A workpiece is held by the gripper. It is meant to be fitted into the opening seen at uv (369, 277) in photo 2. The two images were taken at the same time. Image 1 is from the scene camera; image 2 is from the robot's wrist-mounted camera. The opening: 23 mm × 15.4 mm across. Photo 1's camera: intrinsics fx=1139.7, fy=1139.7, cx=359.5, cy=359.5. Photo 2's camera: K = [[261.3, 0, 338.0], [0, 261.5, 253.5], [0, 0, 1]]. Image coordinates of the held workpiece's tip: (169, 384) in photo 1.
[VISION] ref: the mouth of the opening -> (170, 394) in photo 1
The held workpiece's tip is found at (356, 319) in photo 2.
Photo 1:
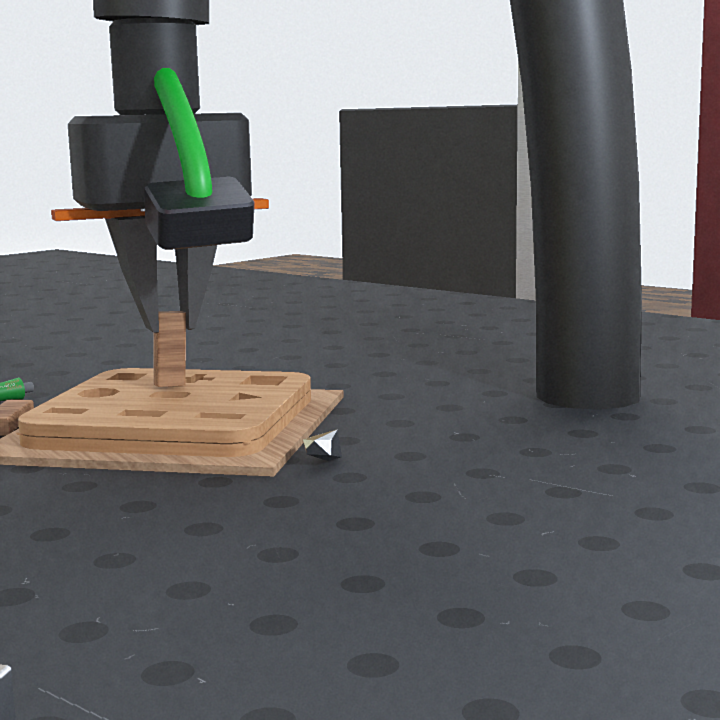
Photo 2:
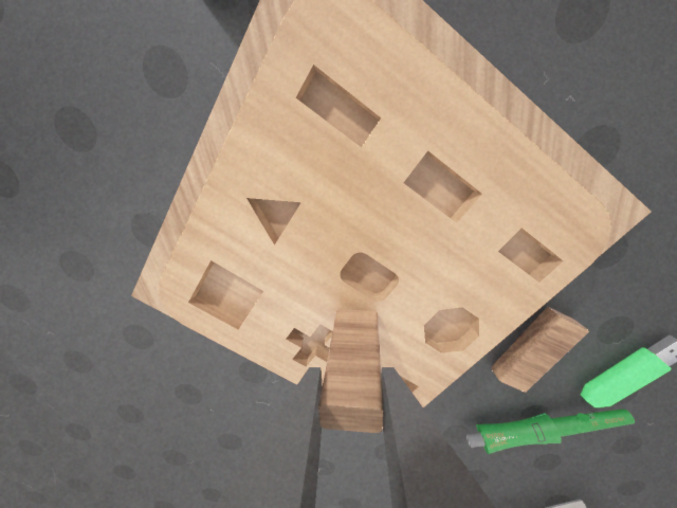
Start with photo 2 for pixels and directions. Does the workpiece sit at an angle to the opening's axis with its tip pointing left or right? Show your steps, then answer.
Tip at (356, 319)
30 mm back along its center line: (353, 376)
If it were straight, that would be at (359, 374)
The difference has a component of 6.2 px left
At about 3.03 px/mm, that's 6.2 / 3.03 = 2.0 mm
Its rear end leans asin(2.0 / 30) = 4° that way, so its tip points right
Answer: Right
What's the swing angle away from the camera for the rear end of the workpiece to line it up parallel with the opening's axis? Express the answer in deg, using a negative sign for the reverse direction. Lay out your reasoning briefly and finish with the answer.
Tip at (356, 319)
30 mm back along its center line: (353, 376)
If it were straight, that would be at (359, 374)
The difference has a component of 1.9 px farther from the camera
At about 2.32 px/mm, that's 1.9 / 2.32 = 0.8 mm
Its rear end leans asin(0.8 / 30) = 2° that way, so its tip points closer to the camera
Answer: -2
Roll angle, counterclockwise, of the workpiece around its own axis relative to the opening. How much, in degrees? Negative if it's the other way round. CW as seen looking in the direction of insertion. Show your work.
Across its tip, its midline runs from (336, 319) to (377, 320)
Matched to the opening, that would run from (339, 309) to (373, 330)
So it's rolled about 36° counterclockwise
Answer: 36
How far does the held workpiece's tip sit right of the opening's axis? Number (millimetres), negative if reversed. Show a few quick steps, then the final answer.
Tip at (356, 319), opening at (369, 277)
Gap along the axis ≈ 1.4 mm
Pushed straight in, it lands at (356, 317)
Its miss has a component of 16.2 px left
Scale that way ≈ 2.35 px/mm
Offset = 16.2 / 2.35 = 6.9 mm
Answer: -6.9
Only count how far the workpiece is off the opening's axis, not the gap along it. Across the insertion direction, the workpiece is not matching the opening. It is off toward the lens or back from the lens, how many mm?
Back from the lens, 19.1 mm.
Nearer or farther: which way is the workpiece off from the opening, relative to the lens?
Farther
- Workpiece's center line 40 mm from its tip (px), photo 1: (169, 319)
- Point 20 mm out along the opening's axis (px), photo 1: (168, 361)
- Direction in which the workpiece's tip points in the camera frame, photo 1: [-0.03, 0.99, 0.15]
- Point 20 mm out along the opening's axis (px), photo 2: (373, 304)
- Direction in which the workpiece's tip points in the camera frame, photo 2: [0.10, -0.40, 0.91]
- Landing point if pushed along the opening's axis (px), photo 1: (169, 387)
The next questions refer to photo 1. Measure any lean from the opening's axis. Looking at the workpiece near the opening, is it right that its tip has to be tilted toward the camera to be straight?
No
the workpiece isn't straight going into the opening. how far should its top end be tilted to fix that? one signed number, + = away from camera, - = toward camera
-3°
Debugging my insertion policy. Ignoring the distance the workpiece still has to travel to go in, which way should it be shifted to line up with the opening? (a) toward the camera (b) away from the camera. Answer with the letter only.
a
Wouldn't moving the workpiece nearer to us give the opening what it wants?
Yes
